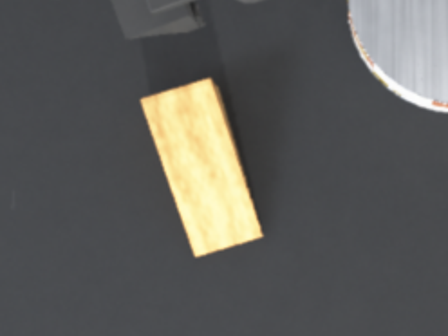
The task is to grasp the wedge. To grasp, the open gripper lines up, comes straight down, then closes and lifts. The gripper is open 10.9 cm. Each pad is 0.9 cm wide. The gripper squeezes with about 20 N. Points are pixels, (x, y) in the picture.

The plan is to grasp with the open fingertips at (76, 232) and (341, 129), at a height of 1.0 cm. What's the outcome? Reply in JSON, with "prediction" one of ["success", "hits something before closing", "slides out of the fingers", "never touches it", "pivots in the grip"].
{"prediction": "success"}
